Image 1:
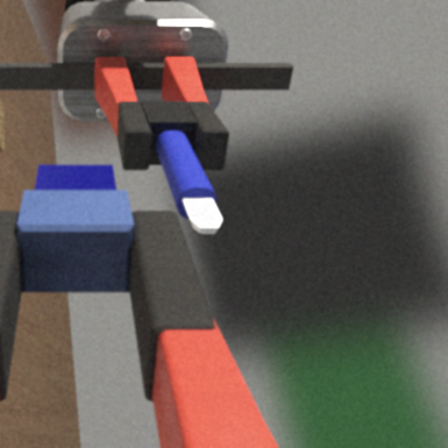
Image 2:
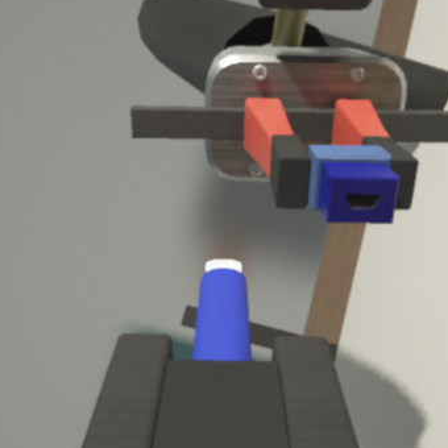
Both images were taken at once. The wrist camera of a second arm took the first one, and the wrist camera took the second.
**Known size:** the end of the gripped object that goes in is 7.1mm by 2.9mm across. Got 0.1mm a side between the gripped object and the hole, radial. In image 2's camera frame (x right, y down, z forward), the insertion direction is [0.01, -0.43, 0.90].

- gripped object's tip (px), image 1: [208, 230]
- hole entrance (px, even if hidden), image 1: [75, 186]
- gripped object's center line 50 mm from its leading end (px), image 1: [169, 139]
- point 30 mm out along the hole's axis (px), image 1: [75, 129]
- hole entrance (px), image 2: [362, 201]
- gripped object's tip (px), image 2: [223, 263]
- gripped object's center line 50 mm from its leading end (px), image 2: [221, 421]
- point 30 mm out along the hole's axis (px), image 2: [403, 259]
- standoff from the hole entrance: 4 mm
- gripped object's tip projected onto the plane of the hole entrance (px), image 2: [223, 256]
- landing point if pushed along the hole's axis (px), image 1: [213, 241]

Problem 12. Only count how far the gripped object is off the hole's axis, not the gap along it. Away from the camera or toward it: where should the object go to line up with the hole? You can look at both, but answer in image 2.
Toward it

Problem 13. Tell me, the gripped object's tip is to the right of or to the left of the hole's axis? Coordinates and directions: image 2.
left

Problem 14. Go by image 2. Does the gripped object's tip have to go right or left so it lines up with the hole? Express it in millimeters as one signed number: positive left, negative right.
-31
